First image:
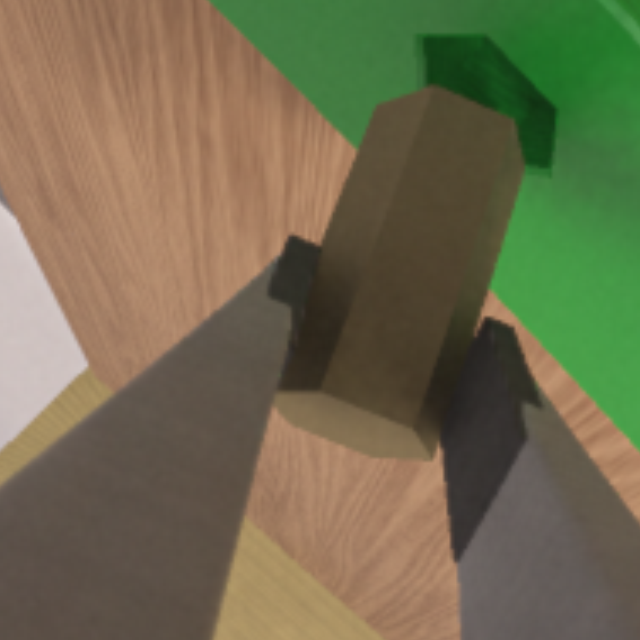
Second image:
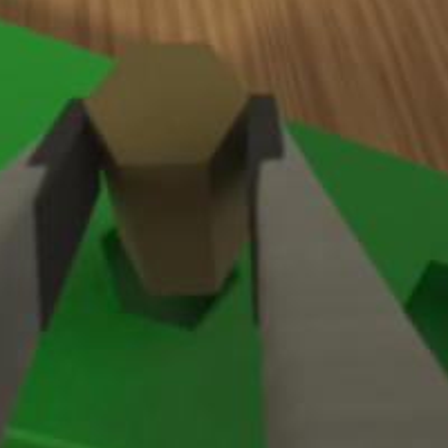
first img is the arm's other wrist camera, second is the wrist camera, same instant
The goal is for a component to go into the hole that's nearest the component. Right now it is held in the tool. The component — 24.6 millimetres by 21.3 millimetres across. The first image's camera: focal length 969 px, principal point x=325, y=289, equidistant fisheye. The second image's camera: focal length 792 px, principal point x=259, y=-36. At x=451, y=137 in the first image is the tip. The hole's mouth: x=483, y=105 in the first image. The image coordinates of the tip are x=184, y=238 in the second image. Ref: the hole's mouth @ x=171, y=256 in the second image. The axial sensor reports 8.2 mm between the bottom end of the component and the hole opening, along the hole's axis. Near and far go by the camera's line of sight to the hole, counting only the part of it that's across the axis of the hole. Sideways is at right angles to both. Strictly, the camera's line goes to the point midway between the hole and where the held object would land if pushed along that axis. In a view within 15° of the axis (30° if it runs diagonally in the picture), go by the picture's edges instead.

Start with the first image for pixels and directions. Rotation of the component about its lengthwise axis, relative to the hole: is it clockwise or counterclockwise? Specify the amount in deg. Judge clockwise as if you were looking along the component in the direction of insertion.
Counterclockwise, 9°

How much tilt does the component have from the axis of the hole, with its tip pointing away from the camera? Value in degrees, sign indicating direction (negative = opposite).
5

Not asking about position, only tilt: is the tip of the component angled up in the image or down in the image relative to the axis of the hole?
Up
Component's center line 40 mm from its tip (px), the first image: x=366, y=376
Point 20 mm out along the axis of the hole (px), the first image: x=402, y=186
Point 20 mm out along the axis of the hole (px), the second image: x=205, y=208
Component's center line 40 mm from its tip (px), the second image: x=170, y=126
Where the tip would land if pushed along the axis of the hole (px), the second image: x=171, y=257
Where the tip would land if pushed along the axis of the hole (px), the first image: x=483, y=105
